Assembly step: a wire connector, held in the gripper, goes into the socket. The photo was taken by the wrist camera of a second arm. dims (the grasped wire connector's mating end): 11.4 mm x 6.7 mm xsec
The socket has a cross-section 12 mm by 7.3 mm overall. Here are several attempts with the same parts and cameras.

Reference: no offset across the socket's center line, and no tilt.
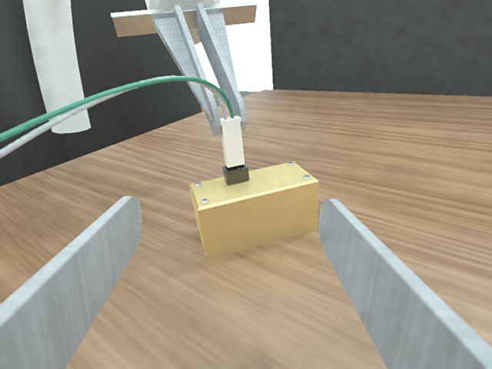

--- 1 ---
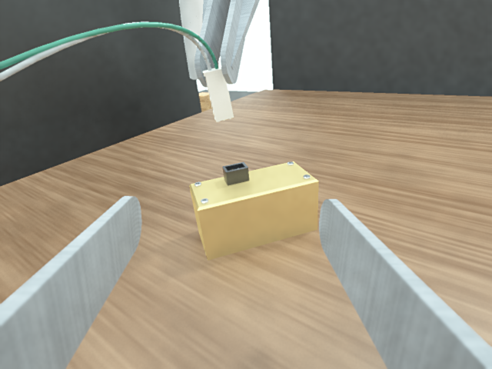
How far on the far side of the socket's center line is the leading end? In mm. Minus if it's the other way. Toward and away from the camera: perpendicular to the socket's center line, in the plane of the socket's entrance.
+10.4
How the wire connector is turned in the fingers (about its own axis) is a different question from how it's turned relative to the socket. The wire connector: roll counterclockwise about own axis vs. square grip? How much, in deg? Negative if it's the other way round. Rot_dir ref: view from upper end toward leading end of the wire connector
+28
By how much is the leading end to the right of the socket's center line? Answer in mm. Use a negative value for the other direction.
-3.1
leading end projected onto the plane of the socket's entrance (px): (229, 161)

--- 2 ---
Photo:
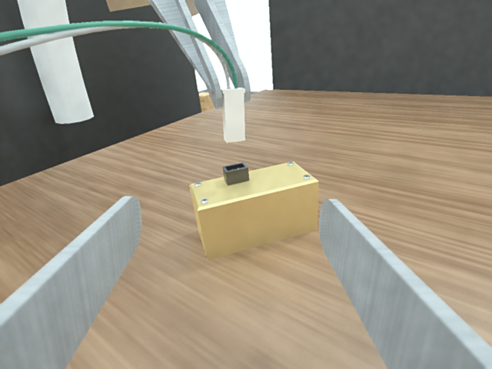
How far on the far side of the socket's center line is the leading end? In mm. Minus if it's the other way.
-5.5
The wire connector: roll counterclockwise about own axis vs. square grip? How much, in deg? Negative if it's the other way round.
0
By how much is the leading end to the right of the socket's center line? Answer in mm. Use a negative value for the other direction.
+1.5
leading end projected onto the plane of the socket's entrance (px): (237, 170)
